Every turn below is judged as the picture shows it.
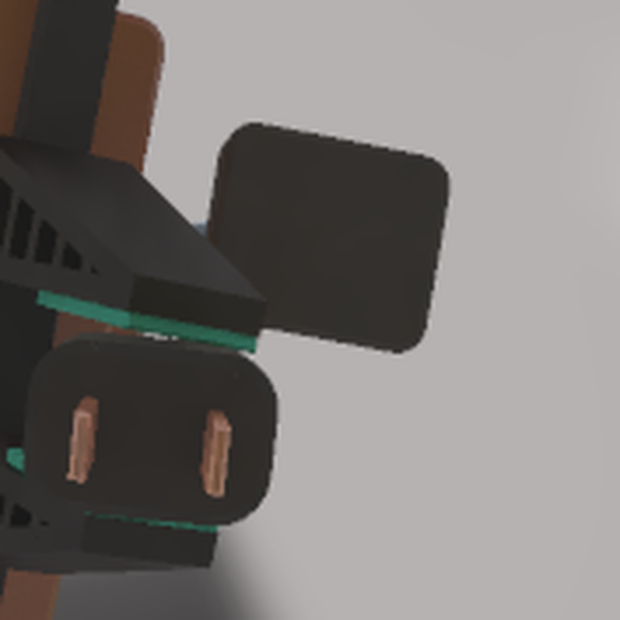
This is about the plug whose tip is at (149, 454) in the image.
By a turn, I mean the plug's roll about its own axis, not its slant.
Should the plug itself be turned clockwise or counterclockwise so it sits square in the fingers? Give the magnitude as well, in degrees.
clockwise, 6°
